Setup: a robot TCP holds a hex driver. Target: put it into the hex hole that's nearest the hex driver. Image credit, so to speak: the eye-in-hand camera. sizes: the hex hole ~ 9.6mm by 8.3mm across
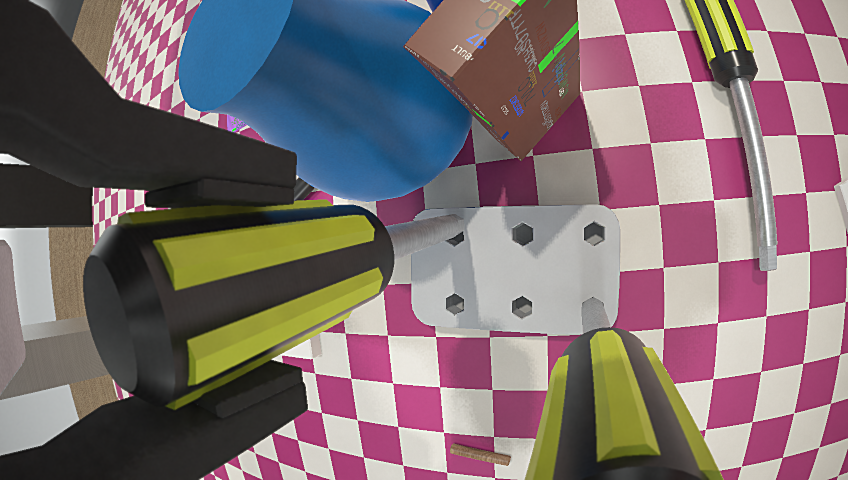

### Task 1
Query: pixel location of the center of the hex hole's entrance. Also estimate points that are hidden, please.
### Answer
(454, 234)
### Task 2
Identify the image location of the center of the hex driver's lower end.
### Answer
(455, 224)
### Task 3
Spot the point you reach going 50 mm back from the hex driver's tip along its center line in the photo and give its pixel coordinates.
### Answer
(407, 238)
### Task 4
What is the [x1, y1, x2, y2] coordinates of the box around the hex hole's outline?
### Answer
[444, 224, 463, 245]
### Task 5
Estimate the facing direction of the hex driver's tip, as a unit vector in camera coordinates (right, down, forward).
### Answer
[0.36, -0.12, 0.93]
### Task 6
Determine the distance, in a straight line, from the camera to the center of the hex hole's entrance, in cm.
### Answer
15.9 cm
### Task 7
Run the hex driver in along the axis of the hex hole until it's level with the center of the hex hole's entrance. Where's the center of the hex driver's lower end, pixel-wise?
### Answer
(456, 224)
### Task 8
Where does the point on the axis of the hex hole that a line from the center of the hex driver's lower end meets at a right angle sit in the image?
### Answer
(452, 234)
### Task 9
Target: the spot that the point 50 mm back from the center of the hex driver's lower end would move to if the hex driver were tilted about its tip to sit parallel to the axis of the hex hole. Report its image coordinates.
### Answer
(402, 222)
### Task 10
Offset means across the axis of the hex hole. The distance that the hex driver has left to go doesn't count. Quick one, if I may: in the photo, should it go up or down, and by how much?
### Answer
Down, 4.1 mm
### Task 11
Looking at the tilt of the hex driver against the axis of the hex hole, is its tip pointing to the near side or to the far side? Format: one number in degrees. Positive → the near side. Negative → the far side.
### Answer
-2
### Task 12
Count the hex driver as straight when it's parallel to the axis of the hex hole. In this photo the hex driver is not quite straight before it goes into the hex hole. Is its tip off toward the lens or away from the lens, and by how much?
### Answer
Away from the lens, 2°
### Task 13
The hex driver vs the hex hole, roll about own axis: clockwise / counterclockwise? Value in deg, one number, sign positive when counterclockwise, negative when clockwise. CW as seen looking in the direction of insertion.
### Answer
0
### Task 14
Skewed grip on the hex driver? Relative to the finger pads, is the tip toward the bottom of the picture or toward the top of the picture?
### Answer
up
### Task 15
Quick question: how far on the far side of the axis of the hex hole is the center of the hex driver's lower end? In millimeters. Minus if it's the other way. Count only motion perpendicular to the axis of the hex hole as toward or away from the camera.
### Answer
-1.3
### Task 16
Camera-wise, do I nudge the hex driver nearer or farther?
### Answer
farther
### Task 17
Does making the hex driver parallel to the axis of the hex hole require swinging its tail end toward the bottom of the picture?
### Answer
no
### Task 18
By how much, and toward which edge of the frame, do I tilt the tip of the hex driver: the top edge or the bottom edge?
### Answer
5° toward the bottom edge
